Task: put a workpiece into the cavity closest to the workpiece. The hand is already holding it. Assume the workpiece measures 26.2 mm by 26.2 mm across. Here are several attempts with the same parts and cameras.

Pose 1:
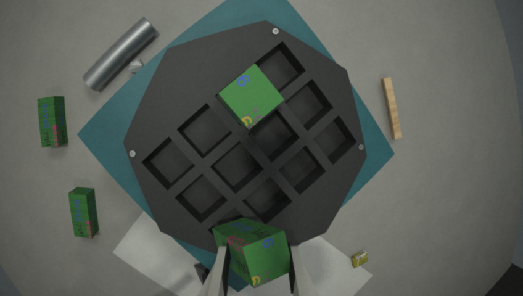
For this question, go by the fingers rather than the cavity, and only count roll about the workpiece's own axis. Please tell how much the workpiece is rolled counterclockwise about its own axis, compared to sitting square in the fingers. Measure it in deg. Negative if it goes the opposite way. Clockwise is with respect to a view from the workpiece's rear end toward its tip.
15.4
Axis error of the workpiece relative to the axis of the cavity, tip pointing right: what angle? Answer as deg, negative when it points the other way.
-17.5
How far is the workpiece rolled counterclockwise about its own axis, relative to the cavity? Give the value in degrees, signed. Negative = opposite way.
-29.6
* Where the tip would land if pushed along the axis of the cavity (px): (231, 233)
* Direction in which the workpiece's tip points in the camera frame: [-0.43, 0.12, 0.89]

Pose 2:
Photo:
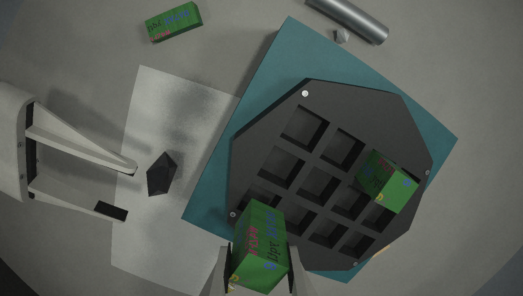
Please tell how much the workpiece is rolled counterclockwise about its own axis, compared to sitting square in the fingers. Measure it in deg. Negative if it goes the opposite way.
-28.7
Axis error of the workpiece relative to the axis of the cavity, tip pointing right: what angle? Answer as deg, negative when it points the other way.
0.2
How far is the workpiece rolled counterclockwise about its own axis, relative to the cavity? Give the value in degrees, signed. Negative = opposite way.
0.0
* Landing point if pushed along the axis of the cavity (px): (259, 203)
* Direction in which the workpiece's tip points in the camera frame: [0.01, -0.31, 0.95]

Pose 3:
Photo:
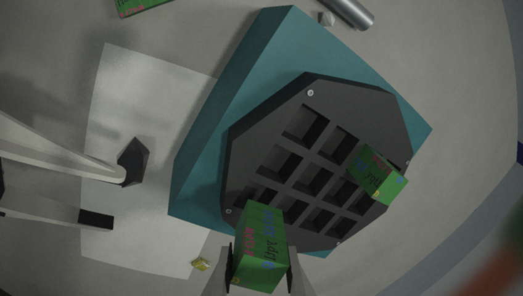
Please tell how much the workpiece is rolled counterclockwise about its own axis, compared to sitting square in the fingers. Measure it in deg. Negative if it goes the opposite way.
-21.1
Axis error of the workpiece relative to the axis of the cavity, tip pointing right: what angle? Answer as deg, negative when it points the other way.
9.2
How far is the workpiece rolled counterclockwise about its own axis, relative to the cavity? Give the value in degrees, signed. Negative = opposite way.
10.6
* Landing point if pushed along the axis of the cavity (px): (252, 198)
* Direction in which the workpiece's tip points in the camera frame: [0.00, -0.31, 0.95]

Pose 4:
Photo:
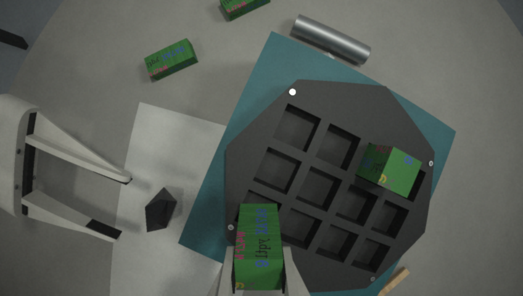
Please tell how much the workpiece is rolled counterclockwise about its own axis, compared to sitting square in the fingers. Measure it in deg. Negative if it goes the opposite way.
0.0
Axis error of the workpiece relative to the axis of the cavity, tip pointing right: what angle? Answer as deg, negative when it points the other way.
-1.0
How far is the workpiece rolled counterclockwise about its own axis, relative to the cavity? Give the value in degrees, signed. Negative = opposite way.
24.2
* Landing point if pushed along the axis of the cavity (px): (258, 215)
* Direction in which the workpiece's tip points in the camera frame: [0.00, -0.31, 0.95]

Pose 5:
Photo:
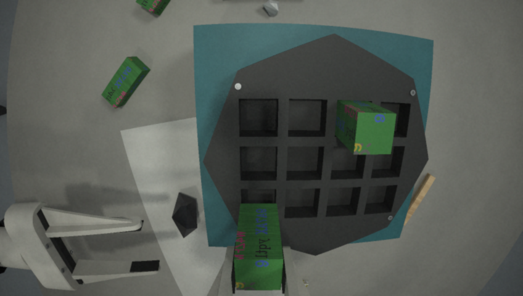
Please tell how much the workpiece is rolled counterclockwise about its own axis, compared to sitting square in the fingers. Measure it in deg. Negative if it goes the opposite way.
0.0
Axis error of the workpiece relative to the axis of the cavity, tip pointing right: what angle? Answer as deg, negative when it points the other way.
0.0
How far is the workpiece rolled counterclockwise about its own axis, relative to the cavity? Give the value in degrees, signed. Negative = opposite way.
0.0
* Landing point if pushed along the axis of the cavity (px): (258, 204)
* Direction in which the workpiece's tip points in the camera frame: [0.00, -0.31, 0.95]

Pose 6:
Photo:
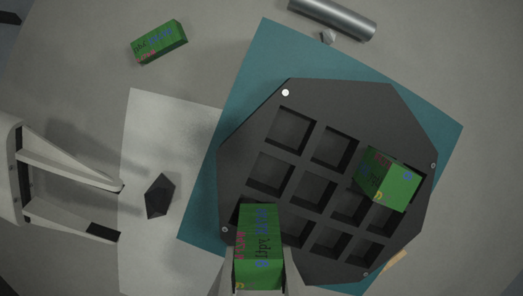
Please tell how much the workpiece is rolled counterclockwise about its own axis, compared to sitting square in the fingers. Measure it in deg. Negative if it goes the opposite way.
0.0
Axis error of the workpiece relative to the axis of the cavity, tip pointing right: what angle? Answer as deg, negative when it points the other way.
-2.0
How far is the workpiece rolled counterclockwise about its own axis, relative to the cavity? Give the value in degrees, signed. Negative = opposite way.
22.9
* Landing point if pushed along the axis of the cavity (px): (258, 214)
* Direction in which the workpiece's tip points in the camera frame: [0.00, -0.31, 0.95]

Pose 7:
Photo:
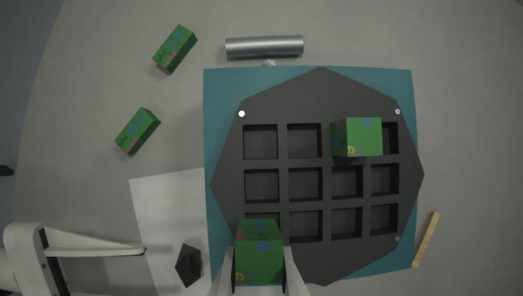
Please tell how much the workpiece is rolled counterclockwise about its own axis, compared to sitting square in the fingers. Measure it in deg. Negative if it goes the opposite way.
-0.1
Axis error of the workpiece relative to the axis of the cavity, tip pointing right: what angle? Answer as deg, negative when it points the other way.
-1.9
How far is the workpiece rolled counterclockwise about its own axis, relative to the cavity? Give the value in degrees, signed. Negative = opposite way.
-1.8
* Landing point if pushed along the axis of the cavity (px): (257, 229)
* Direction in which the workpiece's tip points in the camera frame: [-0.02, 0.08, 1.00]

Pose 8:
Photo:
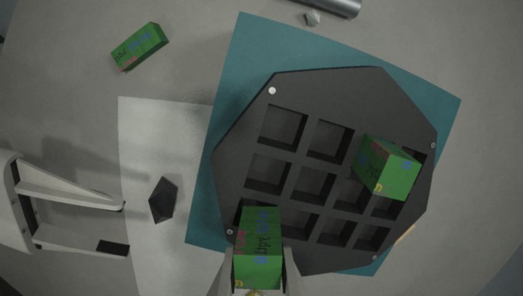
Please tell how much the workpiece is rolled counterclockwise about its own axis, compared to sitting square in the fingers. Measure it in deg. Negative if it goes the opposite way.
-0.1
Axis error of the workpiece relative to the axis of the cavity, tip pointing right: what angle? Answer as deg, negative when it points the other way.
2.3
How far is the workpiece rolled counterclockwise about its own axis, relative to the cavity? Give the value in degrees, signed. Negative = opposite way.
16.1
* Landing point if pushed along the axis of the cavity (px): (260, 217)
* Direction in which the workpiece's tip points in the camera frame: [0.04, -0.23, 0.97]
